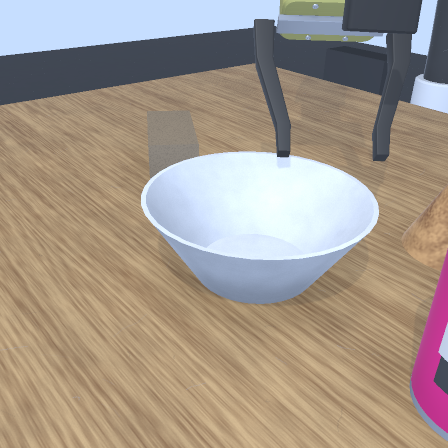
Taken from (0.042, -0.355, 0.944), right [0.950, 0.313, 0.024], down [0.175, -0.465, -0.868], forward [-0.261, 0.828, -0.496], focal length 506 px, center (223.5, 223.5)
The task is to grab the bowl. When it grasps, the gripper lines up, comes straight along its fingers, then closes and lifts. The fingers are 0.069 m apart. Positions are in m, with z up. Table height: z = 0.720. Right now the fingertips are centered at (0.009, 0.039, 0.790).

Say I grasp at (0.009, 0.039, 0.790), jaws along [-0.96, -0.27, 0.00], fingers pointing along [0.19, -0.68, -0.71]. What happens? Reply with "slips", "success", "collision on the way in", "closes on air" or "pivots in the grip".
closes on air
